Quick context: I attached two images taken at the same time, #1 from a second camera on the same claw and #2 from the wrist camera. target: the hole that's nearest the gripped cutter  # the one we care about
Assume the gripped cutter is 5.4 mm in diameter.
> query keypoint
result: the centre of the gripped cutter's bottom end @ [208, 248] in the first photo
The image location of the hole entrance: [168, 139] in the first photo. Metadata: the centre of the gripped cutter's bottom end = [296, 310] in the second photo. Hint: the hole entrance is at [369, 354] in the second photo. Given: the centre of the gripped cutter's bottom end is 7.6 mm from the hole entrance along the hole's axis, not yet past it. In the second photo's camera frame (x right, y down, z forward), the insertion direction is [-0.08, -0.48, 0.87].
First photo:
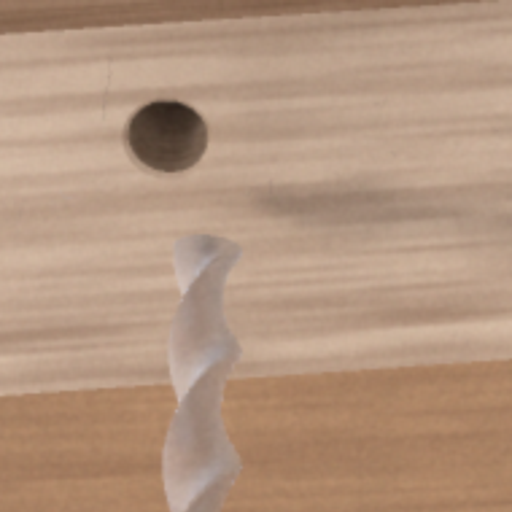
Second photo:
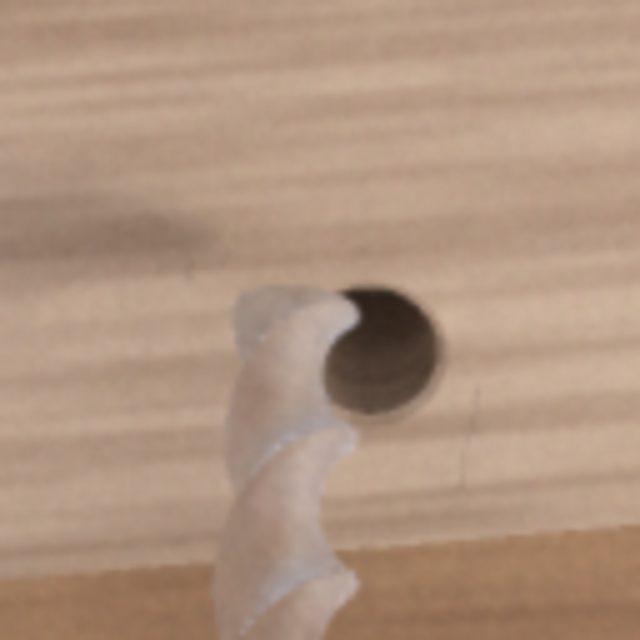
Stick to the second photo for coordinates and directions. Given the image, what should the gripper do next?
Shift the gripped cutter 3.2 mm to the right and 5.0 mm further from the camera. Then guide it straight in.
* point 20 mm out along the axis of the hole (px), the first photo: [160, 280]
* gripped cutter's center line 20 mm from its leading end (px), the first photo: [204, 401]
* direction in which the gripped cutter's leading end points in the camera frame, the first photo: [-0.07, -0.67, 0.74]
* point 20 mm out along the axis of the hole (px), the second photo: [370, 540]
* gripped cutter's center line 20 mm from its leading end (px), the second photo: [289, 502]
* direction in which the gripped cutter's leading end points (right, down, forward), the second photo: [-0.08, -0.48, 0.87]
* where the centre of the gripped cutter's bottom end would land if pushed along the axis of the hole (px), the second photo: [298, 247]
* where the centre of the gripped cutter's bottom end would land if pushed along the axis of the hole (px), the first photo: [209, 197]
